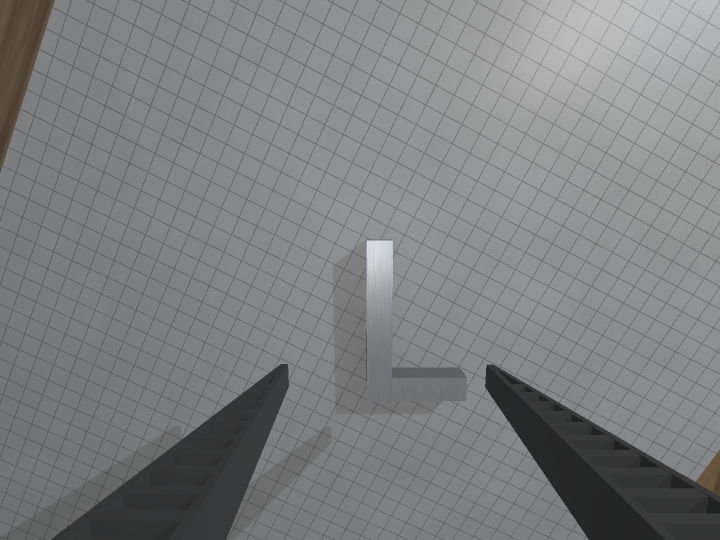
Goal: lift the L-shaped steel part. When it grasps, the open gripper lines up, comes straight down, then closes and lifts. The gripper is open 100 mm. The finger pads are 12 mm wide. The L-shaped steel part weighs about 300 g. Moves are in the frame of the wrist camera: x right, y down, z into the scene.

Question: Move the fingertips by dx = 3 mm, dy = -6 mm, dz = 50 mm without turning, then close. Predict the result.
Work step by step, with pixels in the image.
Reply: Open fingertips: (310, 340) and (460, 340)
Their height above the table: 8 mm
Way in: clear.
The fingers overlap it by 7 mm from their tips.
Width at the pads: 16 mm
Once gripped, the pads press on it head-on.
Weight: about 300 g
Center of mass: (394, 340), 10 mm horizontally from the middle of where it's gripped
The pads can hold that.
Answer: It's held firmly, and lifts cleanly.
